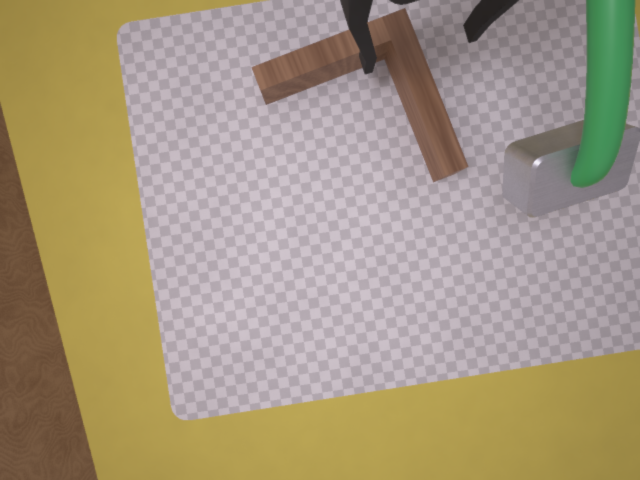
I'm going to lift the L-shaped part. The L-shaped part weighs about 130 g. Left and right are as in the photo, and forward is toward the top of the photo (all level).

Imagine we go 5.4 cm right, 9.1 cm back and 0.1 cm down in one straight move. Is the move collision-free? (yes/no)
yes
